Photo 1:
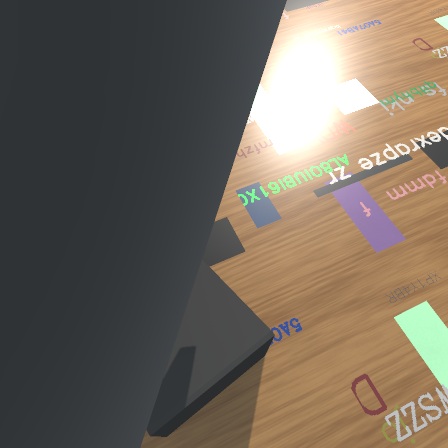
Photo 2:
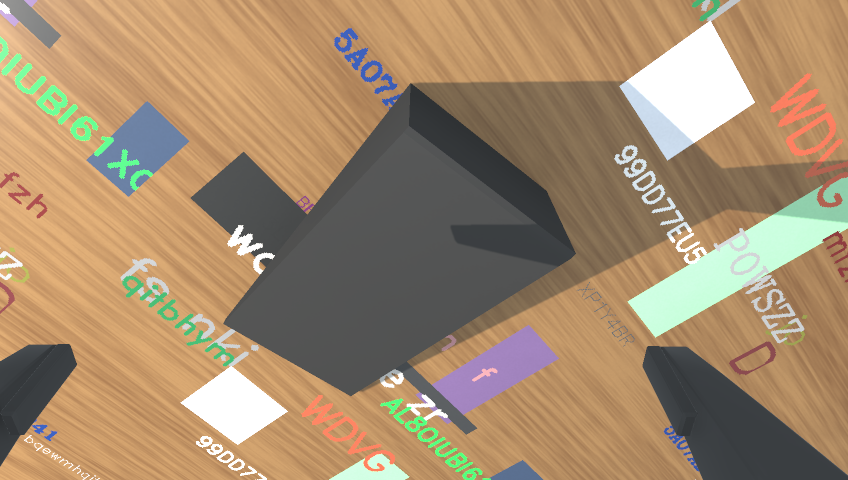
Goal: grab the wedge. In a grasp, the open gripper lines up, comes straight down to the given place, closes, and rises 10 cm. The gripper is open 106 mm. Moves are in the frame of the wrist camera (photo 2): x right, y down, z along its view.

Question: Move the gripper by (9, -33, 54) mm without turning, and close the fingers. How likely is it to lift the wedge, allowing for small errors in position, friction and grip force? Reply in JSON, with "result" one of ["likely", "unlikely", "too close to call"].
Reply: {"result": "too close to call"}
